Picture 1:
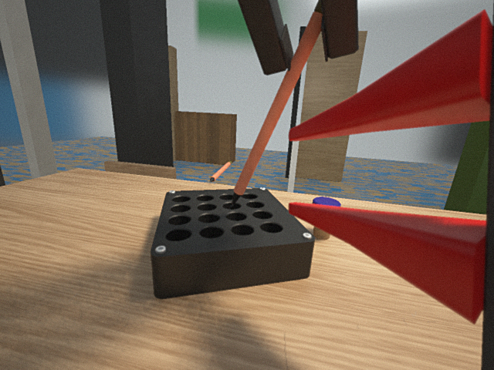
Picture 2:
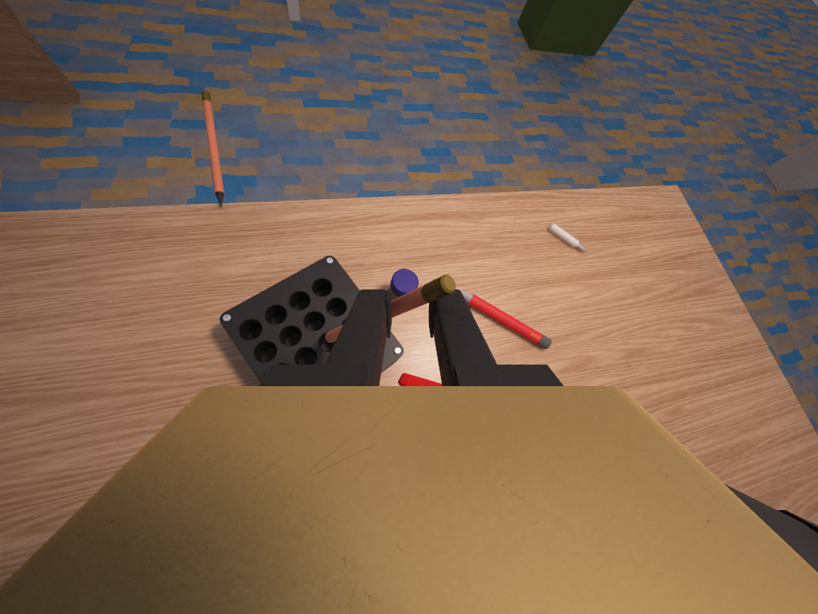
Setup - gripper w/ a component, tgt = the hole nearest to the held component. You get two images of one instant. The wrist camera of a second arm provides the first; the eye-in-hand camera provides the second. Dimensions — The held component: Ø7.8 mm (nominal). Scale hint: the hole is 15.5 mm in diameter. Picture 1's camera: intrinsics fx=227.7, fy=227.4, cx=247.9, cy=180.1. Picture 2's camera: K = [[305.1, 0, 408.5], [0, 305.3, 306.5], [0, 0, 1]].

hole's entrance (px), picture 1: (236, 216)
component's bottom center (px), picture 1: (231, 206)
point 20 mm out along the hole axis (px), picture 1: (237, 191)
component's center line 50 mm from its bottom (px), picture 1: (258, 148)
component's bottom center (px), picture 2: (323, 340)
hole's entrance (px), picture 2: (329, 341)
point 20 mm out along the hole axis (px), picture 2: (328, 335)
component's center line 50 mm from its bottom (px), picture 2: (351, 327)
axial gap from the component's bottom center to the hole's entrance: 6.9 mm
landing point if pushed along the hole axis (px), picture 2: (323, 342)
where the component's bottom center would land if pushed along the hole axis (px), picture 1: (231, 215)

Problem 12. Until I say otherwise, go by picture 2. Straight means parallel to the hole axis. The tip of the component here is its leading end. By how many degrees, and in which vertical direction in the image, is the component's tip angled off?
2.0° up

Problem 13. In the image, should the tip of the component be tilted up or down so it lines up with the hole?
down

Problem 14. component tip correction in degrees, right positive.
22.8

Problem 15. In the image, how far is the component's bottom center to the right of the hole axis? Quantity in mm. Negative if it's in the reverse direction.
-4.0

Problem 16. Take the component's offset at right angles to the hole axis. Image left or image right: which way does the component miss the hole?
Image left
